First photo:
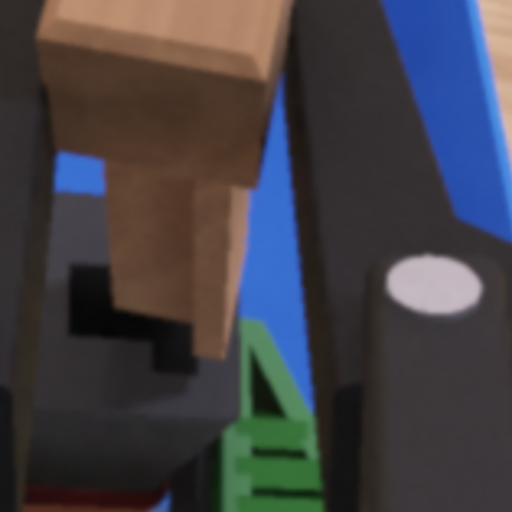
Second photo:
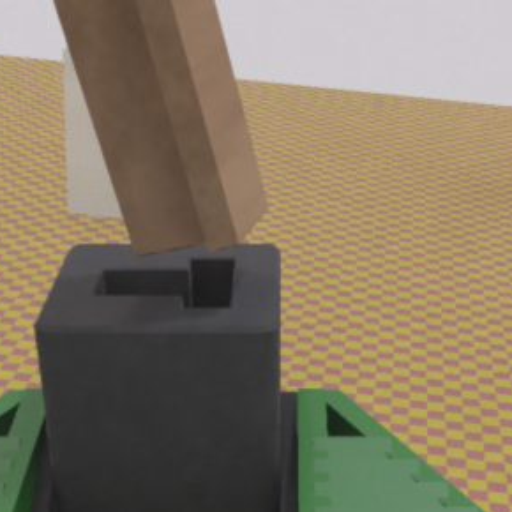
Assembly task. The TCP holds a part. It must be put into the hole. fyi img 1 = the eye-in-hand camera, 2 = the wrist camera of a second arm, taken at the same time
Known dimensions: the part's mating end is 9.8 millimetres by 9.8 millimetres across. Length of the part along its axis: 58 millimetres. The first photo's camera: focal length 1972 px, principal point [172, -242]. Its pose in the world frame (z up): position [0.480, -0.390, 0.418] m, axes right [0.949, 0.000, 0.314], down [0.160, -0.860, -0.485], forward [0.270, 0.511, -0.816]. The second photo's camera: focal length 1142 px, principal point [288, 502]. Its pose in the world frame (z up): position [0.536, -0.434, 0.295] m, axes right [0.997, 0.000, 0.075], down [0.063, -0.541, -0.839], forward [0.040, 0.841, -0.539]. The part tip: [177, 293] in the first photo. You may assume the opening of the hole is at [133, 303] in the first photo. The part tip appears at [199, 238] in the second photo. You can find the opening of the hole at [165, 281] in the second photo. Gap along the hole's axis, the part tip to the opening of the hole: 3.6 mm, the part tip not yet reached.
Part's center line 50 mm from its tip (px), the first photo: [175, 10]
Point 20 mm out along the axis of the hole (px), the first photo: [192, 233]
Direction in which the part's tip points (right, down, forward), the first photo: [0.01, 0.58, 0.82]
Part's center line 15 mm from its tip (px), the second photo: [143, 47]
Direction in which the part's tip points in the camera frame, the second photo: [0.25, 0.85, 0.46]
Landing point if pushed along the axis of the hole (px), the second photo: [201, 280]
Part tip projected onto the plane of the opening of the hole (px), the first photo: [167, 304]
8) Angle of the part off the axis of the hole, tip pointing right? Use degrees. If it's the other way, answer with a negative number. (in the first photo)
14.3
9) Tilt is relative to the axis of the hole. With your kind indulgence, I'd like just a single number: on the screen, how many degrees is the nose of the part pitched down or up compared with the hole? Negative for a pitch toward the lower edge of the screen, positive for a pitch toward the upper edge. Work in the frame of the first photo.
-4.2°
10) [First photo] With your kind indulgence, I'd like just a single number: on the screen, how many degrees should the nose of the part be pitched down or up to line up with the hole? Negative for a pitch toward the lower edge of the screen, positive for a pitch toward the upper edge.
+4.2°
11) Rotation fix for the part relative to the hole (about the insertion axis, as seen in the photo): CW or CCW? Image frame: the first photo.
CCW
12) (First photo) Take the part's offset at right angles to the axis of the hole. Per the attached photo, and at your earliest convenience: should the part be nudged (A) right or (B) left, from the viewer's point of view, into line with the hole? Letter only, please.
B
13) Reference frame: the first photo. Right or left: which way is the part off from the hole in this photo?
It's off to the right.
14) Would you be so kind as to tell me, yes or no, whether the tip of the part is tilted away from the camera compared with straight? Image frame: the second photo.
No
